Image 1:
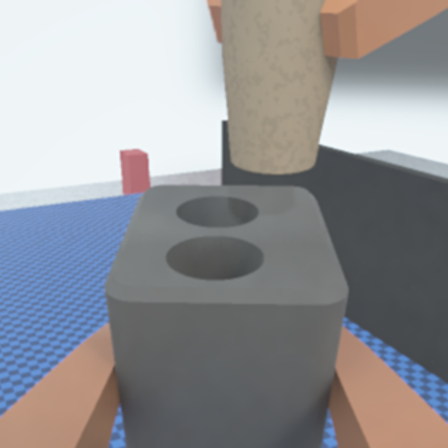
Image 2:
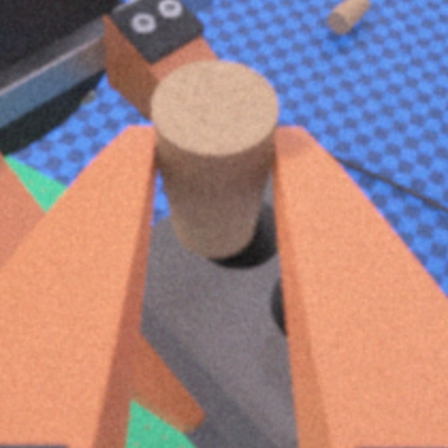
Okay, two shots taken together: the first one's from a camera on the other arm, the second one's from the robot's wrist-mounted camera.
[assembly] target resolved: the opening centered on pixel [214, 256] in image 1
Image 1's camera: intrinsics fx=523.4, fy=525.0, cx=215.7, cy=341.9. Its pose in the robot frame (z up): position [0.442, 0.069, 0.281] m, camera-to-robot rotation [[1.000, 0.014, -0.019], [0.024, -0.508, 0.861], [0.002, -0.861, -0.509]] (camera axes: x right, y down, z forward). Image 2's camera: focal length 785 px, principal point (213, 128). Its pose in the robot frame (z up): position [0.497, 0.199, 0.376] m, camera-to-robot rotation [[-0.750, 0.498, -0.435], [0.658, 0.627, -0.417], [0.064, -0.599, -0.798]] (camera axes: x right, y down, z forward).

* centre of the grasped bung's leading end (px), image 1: (272, 160)
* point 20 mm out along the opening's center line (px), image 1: (215, 133)
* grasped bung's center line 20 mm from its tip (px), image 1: (282, 11)
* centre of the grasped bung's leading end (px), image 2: (214, 222)
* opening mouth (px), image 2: (238, 230)
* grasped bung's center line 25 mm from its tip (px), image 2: (214, 122)
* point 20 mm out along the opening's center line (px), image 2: (242, 164)
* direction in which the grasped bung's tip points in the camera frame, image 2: [0.00, 0.65, 0.76]
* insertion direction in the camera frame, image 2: [0.00, 0.65, 0.76]
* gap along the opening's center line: 15 mm
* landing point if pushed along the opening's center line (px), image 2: (213, 270)
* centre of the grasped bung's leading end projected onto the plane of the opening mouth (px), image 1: (266, 248)
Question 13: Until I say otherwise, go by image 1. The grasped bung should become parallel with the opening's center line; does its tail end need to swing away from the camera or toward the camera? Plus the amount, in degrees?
0°
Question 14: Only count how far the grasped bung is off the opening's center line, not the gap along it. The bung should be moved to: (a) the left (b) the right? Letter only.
a
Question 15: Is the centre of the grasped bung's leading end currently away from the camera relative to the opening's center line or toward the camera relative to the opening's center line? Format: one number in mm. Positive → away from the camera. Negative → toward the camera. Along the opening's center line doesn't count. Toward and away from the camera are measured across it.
+4
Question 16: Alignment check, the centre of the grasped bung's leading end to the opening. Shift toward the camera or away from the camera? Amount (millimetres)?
toward, 4 mm
